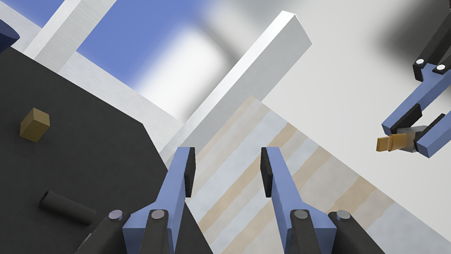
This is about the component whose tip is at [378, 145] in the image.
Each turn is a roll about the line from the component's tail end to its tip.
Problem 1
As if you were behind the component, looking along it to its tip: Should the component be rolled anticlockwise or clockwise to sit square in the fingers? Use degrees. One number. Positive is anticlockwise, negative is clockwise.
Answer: +17
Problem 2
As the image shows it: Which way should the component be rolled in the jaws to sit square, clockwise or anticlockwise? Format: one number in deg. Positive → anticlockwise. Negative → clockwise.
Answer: -17
